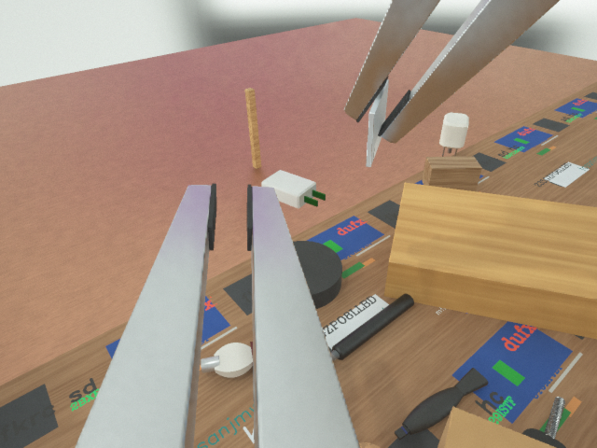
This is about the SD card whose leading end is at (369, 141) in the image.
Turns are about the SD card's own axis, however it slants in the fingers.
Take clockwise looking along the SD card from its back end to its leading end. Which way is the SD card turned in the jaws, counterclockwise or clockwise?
Clockwise
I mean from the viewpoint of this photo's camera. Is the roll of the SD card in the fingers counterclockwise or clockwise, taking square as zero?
Counterclockwise
